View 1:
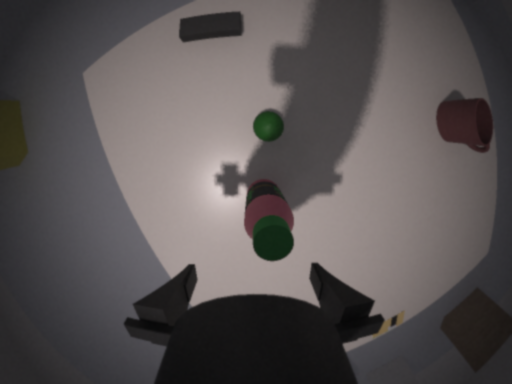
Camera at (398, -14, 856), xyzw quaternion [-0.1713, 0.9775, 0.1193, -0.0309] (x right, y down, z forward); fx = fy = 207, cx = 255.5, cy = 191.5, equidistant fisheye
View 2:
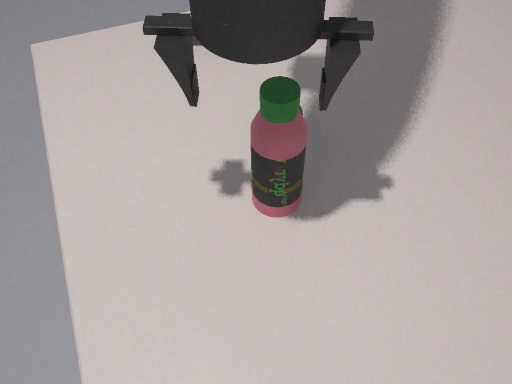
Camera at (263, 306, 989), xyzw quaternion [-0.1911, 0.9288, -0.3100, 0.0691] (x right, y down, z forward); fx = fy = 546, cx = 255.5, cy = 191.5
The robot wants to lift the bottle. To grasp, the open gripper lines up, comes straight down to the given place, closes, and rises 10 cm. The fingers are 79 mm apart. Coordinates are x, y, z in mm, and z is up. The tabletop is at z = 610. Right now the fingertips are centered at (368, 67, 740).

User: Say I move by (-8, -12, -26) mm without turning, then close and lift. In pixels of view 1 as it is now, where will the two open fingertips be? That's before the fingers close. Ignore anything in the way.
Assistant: (216, 243) and (316, 241)

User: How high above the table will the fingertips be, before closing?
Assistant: 104 mm

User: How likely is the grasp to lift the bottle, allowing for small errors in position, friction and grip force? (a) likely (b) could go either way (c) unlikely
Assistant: b
